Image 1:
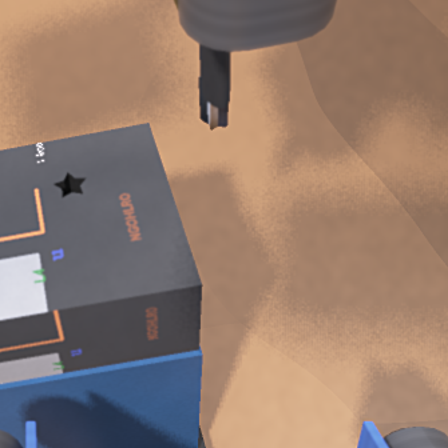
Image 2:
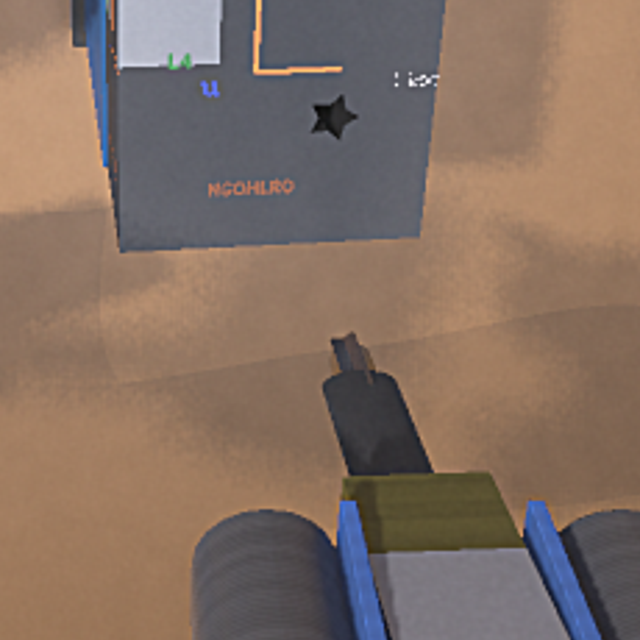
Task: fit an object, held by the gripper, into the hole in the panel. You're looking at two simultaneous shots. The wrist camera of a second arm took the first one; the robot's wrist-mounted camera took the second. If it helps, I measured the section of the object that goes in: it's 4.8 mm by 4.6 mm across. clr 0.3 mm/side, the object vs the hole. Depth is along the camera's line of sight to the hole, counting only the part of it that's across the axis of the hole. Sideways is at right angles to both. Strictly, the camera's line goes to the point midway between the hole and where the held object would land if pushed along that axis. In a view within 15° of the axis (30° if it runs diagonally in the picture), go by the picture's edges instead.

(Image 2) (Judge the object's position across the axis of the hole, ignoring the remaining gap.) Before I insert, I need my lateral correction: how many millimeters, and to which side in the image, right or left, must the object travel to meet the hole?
10 mm, right
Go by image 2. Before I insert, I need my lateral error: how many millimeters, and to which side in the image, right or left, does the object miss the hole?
10 mm, left
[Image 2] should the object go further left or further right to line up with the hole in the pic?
further right
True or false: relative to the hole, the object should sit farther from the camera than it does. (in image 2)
False
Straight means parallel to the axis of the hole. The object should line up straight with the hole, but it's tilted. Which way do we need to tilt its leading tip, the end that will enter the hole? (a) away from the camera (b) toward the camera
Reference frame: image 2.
b
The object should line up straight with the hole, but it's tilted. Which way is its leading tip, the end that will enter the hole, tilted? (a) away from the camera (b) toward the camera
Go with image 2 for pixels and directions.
a
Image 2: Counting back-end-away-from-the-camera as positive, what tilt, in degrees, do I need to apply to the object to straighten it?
4 degrees
